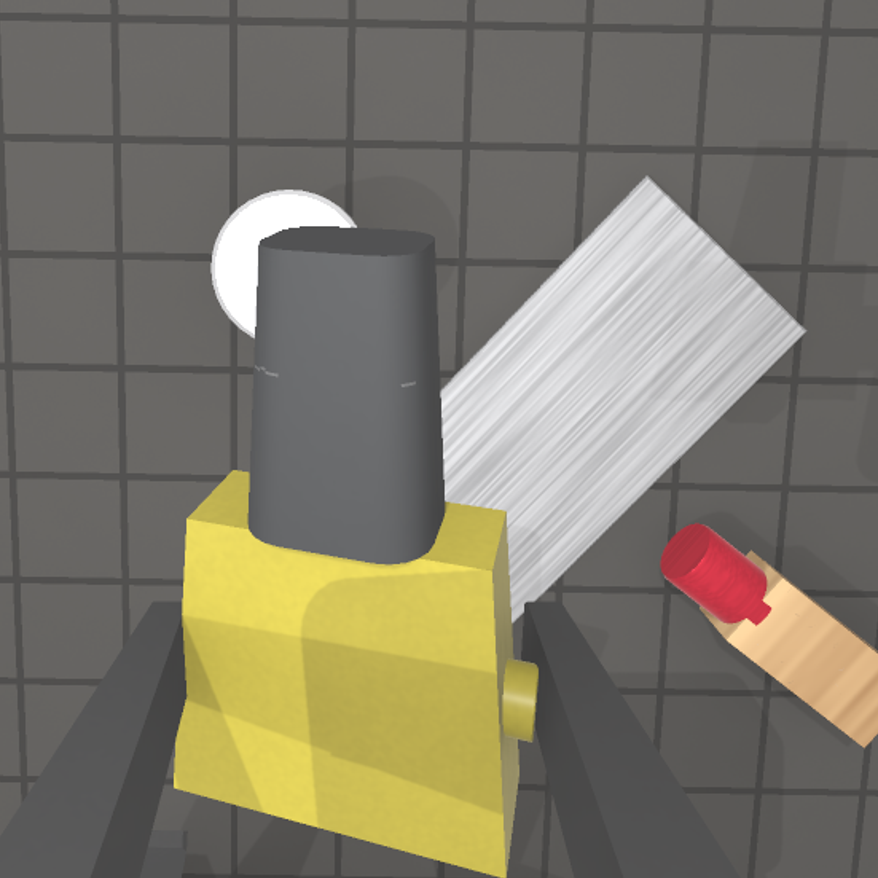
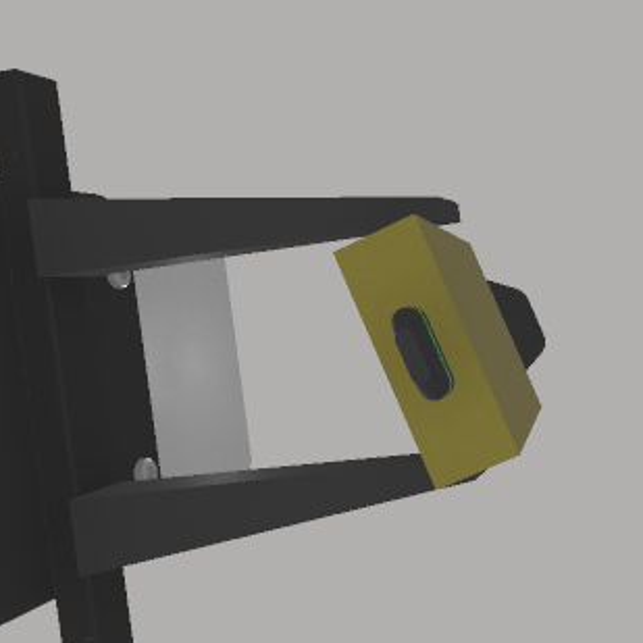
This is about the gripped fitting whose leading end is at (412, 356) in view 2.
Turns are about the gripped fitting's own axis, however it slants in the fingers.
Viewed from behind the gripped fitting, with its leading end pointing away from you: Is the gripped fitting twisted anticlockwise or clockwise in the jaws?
clockwise

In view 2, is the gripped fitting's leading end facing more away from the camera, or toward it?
toward
